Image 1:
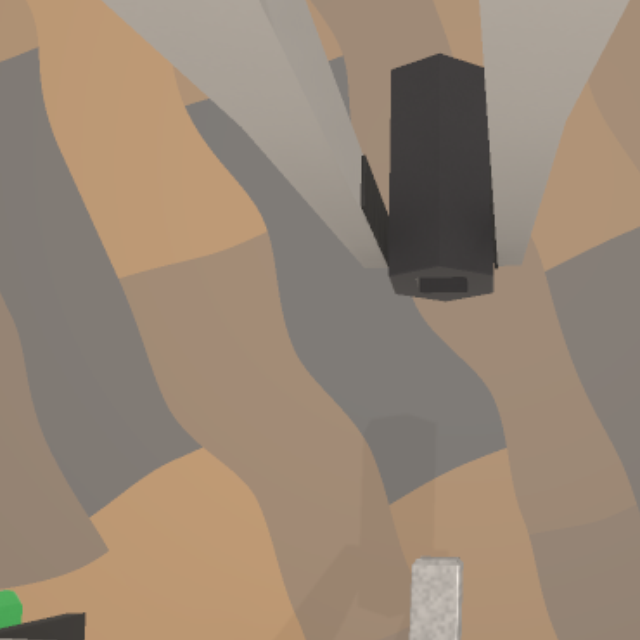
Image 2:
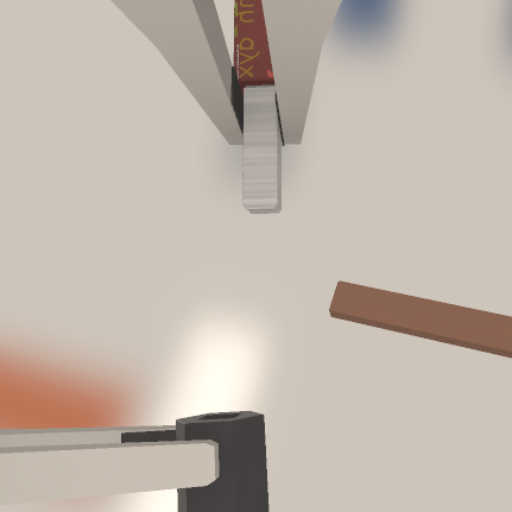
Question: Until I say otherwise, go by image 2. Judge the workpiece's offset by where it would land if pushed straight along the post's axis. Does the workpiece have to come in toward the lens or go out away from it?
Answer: in
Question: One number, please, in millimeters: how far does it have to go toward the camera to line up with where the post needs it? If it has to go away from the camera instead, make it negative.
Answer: +2.4 mm
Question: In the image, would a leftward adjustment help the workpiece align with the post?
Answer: No
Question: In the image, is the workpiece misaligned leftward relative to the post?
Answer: Yes
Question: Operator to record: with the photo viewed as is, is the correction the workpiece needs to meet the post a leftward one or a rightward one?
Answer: Rightward
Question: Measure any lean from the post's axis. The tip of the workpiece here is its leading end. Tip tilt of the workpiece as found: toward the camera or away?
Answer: As found, the tip is tilted 3° away from the camera.
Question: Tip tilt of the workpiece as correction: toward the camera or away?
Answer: As correction, the tip should be tilted 3° toward the camera.
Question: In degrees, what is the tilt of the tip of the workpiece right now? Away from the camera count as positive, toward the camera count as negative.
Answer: +3°
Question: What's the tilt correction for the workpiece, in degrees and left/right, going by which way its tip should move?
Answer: 3° right
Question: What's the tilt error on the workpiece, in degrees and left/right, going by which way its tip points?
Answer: 3° left
